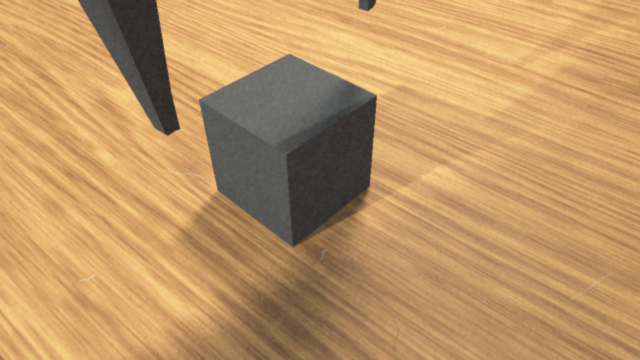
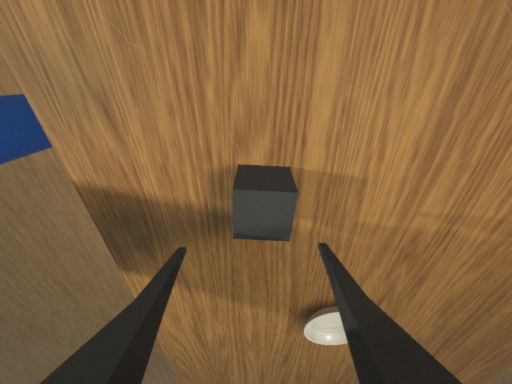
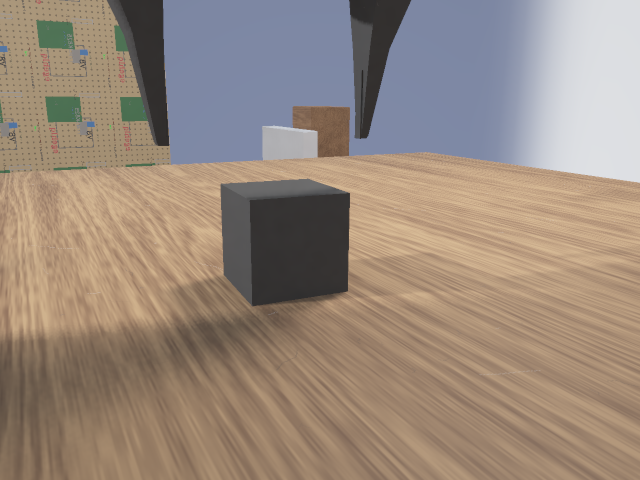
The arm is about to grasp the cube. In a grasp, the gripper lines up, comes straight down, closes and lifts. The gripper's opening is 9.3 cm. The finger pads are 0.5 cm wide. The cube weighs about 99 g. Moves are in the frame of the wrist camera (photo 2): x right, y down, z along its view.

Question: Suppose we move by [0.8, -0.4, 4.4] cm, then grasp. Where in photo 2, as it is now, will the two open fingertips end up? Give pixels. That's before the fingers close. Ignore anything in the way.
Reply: [211, 231] and [312, 227]

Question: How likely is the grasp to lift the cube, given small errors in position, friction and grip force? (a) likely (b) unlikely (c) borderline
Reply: c
